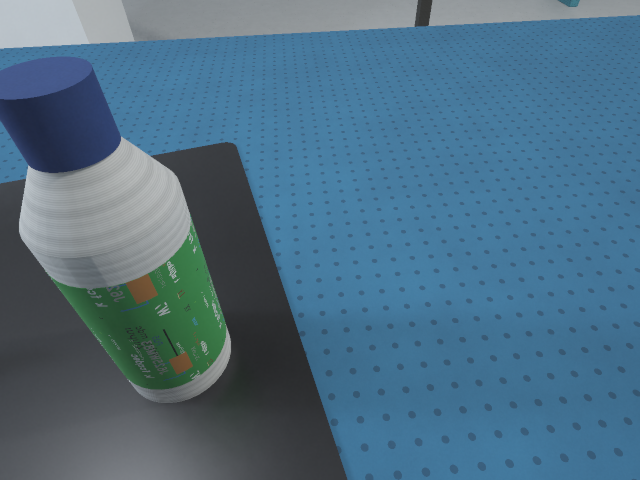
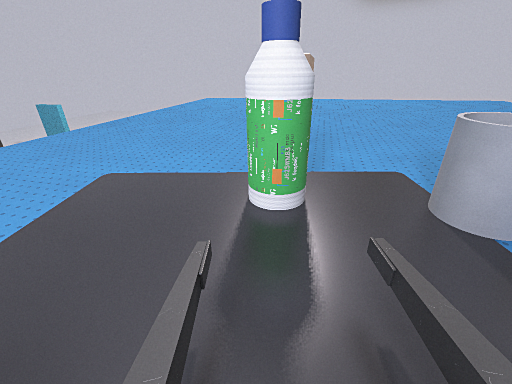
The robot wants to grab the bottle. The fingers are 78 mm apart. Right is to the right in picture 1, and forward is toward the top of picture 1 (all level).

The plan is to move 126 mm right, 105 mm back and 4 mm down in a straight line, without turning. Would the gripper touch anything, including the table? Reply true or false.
true
